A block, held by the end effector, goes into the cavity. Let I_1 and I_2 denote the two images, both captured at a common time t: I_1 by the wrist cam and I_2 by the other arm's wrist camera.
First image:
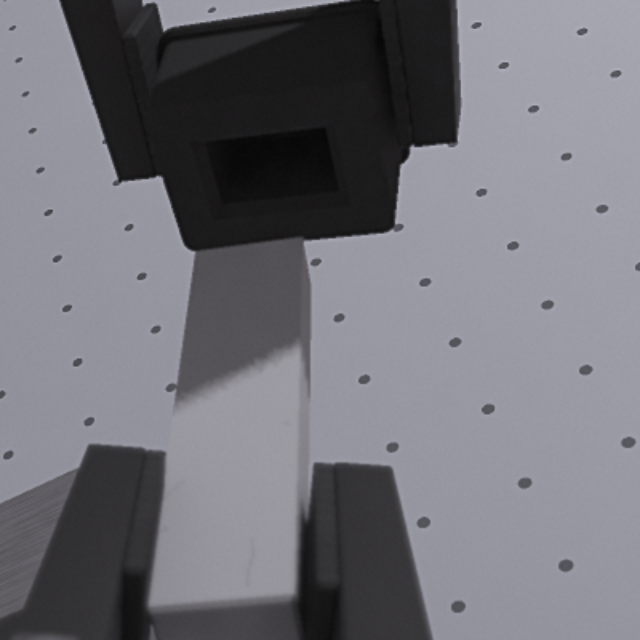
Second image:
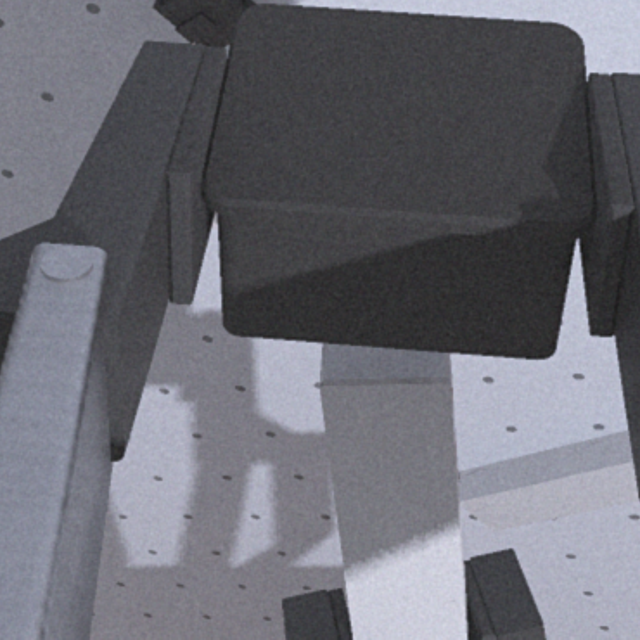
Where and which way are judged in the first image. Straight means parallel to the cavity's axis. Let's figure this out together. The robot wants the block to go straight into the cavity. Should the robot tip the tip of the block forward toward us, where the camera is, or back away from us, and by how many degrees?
Forward toward us, 8 degrees.
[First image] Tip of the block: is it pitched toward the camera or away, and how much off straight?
Away, 8°
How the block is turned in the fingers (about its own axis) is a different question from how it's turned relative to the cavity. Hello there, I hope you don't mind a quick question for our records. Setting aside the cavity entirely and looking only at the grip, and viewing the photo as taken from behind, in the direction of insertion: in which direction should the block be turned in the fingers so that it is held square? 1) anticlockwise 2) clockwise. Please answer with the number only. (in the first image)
2
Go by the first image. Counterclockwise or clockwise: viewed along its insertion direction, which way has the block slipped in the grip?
It has slipped counterclockwise in the grip.
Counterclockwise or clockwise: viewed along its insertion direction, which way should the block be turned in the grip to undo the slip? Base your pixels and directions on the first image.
It should be turned clockwise in the grip.
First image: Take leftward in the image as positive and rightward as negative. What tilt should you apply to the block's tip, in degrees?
-4°
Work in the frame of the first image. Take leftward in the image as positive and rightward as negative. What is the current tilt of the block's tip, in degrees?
4°
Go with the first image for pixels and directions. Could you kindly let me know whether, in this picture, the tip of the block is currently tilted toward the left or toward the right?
The tip is tilted toward the left.
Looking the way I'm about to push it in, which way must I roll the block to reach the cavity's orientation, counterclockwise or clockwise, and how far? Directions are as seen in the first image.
Counterclockwise, 2°.
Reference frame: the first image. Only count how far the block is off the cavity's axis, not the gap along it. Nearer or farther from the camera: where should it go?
nearer
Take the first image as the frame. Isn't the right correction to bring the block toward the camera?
Yes
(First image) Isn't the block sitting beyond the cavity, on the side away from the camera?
Yes
